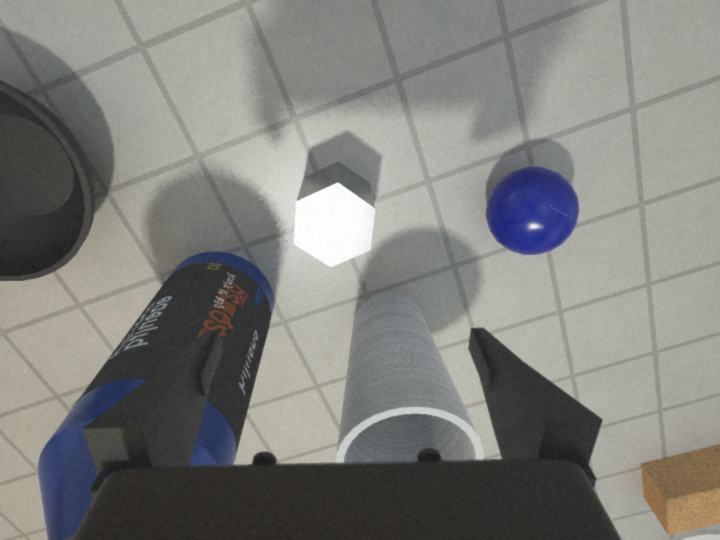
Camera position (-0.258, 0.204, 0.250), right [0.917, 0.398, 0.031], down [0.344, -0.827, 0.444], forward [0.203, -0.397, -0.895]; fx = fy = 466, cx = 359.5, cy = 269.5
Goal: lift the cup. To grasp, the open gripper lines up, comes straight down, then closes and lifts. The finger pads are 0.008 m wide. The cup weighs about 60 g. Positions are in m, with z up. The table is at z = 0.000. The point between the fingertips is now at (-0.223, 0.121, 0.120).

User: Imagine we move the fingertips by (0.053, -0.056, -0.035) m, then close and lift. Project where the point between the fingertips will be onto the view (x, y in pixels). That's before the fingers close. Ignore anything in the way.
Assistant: (404, 423)

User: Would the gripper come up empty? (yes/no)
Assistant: no

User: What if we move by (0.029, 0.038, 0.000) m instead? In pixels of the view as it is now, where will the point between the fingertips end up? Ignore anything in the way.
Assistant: (478, 275)

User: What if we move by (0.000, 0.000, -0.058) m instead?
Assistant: (345, 264)

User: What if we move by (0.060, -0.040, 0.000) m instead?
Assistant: (446, 465)

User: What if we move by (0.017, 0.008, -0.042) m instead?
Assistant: (390, 279)

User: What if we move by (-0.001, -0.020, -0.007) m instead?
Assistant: (322, 369)

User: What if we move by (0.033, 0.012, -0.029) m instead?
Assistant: (435, 300)

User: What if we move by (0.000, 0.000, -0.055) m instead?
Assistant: (345, 267)

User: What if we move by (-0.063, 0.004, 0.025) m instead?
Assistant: (124, 307)
